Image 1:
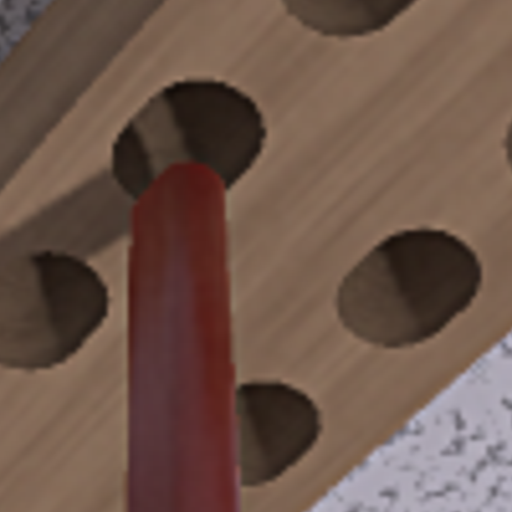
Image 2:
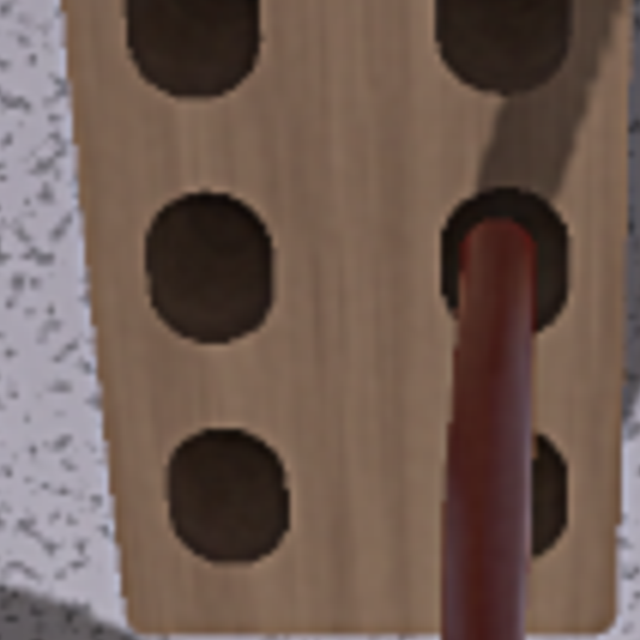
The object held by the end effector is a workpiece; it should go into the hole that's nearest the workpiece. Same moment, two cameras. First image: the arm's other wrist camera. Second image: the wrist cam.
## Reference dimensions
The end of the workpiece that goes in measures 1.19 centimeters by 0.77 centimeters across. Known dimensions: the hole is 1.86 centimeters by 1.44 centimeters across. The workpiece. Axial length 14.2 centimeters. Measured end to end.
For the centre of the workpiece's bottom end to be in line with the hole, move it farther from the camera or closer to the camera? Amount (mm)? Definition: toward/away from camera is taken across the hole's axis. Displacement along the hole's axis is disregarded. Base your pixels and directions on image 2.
farther, 2.9 mm

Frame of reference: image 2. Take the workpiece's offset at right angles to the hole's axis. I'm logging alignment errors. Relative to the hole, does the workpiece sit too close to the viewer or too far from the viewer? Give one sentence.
It sits too close to the viewer.

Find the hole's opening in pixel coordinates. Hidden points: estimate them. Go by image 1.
(187, 146)

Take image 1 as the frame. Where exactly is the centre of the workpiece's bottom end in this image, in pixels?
(176, 184)

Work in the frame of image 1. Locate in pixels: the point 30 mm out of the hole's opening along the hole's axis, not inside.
(191, 303)

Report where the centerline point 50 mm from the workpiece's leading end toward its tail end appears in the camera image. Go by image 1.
(182, 481)

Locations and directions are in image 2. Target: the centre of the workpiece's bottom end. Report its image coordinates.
(499, 255)

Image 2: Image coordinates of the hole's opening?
(505, 265)

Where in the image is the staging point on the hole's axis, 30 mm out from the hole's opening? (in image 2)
(501, 388)

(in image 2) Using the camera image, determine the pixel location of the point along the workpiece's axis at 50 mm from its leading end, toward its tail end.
(489, 480)

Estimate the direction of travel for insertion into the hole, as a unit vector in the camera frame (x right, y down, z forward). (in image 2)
[0.00, -0.60, 0.80]

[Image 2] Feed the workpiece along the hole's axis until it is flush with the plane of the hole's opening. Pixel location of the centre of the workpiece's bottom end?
(499, 241)

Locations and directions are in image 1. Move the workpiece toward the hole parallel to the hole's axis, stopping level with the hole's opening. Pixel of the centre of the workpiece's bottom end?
(176, 166)
